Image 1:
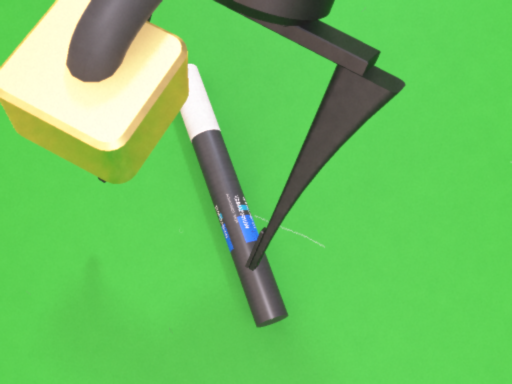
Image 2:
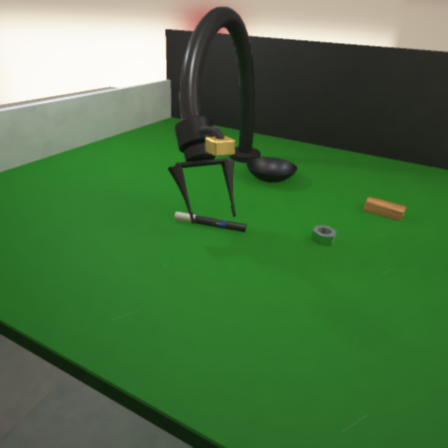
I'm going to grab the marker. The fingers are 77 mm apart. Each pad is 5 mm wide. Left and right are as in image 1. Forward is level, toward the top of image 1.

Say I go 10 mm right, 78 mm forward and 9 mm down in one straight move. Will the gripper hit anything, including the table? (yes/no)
no
